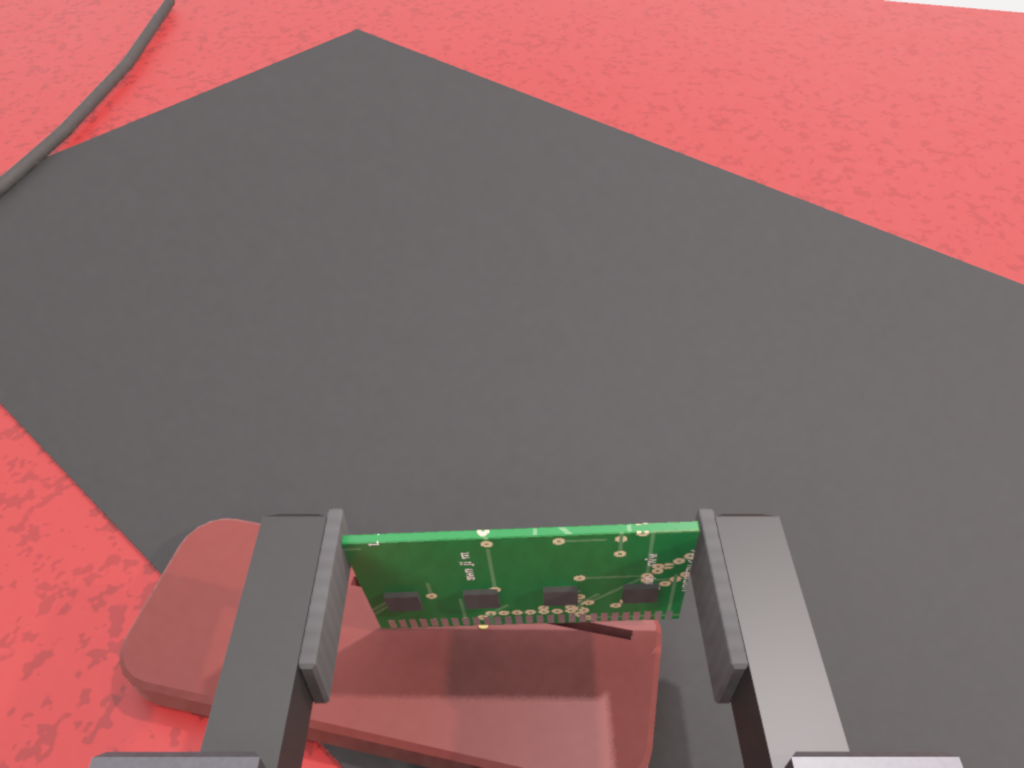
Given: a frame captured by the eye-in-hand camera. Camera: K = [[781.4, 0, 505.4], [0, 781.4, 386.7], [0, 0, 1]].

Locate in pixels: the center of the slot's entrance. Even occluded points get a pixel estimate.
[488, 607]
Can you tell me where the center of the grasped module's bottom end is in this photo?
[528, 620]
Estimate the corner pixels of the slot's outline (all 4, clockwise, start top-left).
[355, 576], [630, 630], [629, 639], [352, 585]
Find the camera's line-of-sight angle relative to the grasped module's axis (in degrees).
23°
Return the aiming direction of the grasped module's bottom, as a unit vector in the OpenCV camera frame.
[0.07, 0.64, 0.77]
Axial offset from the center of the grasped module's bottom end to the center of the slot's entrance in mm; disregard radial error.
3.4 mm
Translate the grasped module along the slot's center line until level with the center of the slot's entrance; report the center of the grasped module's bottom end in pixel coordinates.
[528, 628]
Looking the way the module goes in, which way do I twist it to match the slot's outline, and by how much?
Clockwise, 12°
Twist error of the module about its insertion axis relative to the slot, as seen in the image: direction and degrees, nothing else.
counterclockwise 12°
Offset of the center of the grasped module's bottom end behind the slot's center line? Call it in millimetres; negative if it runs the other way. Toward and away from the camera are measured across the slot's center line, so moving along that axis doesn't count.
-4.8
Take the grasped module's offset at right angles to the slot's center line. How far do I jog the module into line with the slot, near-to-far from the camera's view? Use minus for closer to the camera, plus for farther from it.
+4.8 mm
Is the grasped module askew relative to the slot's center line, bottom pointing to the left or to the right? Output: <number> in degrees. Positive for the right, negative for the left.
3
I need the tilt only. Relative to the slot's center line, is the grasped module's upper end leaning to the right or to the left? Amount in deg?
left, 3°
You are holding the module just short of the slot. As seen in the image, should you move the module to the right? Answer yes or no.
No
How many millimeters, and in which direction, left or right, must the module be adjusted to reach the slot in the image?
7.8 mm, left
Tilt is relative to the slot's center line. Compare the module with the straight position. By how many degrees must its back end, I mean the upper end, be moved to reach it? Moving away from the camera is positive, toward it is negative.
+4°
